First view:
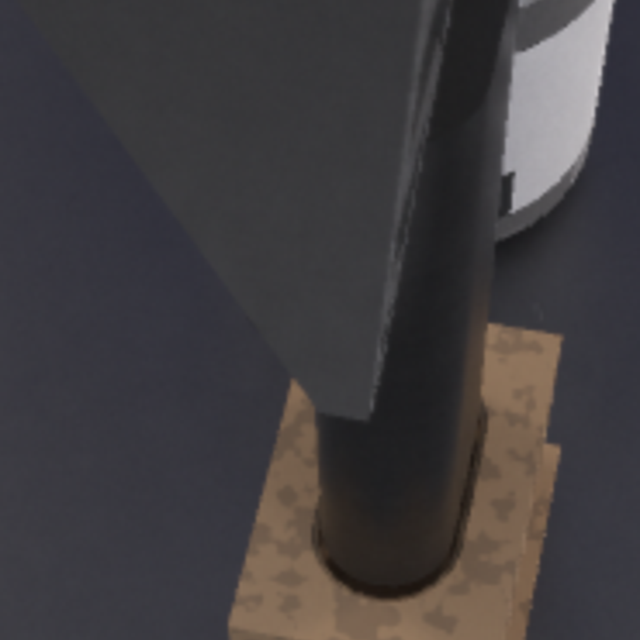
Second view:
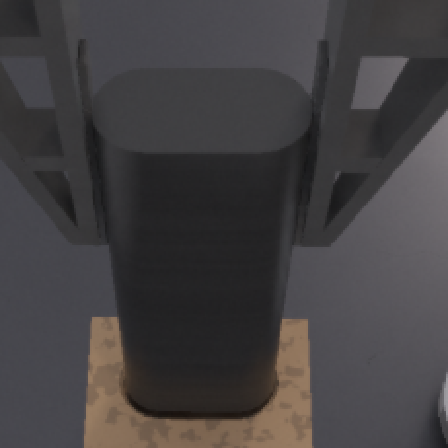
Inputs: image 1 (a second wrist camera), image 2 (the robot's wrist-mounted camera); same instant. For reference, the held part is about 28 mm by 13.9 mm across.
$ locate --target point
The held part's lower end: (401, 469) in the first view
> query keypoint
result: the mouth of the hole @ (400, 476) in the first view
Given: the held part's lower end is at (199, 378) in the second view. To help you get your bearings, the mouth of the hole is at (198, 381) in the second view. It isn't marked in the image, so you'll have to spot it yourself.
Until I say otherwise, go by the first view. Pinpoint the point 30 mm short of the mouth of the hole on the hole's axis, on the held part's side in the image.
(404, 314)
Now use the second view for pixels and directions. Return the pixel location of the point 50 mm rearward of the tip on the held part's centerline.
(201, 206)
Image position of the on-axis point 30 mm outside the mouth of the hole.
(199, 290)
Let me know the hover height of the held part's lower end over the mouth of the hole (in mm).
1.1 mm
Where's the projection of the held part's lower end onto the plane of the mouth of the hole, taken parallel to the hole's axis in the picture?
(199, 381)
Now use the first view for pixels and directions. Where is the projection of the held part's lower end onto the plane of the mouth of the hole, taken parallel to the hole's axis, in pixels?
(401, 474)
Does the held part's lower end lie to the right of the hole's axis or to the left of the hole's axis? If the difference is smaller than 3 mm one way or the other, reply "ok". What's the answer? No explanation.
ok
